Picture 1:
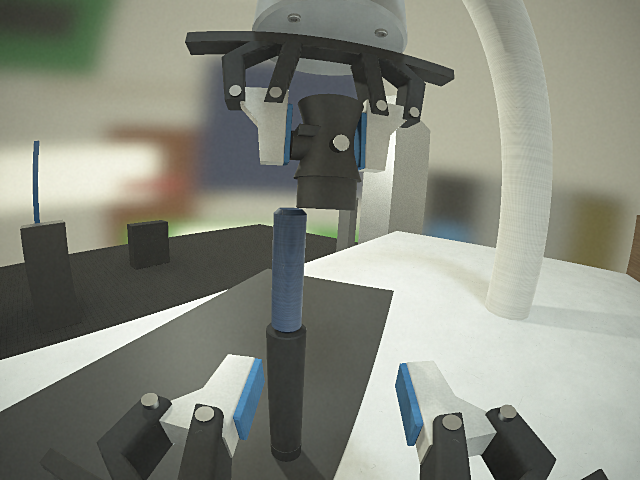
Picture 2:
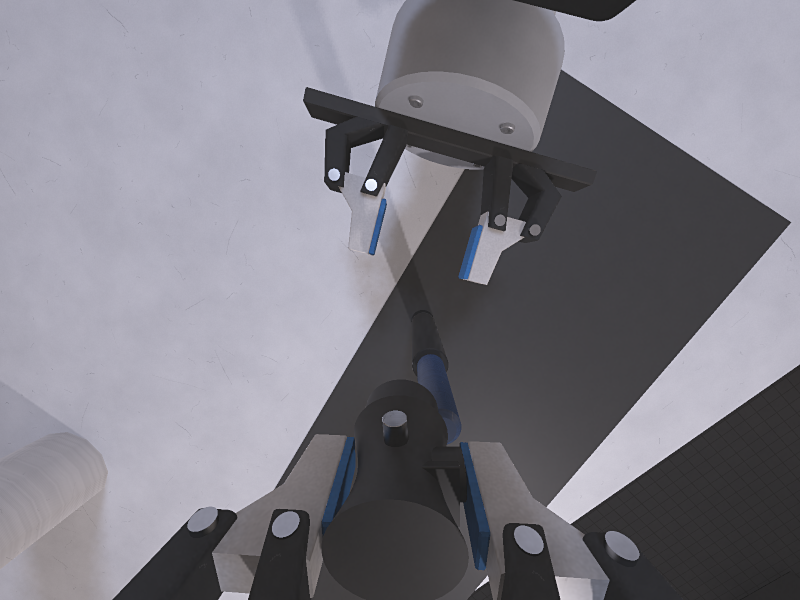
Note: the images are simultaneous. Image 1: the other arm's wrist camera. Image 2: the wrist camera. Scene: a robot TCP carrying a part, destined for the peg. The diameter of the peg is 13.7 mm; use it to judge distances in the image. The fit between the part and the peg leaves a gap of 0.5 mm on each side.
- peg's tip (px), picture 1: (290, 208)
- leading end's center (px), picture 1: (325, 209)
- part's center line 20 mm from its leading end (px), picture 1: (328, 158)
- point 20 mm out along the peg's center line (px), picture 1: (293, 159)
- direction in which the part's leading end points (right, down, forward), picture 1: [-0.05, 0.99, 0.12]
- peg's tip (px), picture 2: (441, 430)
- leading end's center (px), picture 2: (401, 411)
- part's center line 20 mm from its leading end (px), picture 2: (399, 460)
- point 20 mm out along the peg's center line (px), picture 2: (449, 478)
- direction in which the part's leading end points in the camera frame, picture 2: [0.06, -0.28, 0.96]
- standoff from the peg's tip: 1.2 mm
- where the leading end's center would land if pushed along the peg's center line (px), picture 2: (401, 409)
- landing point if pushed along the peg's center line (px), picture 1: (325, 212)

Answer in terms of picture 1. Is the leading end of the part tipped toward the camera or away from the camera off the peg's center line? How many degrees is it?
5° toward

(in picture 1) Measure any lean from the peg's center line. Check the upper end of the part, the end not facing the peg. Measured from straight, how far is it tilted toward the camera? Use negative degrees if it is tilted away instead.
-5°

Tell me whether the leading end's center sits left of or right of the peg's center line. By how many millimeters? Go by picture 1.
14.1 mm right

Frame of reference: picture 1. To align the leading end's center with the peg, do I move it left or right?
left

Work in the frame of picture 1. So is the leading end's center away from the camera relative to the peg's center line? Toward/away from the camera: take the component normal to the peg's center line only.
no

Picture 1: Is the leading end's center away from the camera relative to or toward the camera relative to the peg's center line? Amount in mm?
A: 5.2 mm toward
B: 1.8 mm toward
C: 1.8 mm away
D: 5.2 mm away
A

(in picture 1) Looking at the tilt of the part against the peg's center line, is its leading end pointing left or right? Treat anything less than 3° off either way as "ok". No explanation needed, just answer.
ok

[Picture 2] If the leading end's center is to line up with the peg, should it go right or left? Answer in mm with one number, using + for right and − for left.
12.4

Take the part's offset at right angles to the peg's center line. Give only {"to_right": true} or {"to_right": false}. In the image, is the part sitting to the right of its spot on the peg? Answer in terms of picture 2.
{"to_right": false}
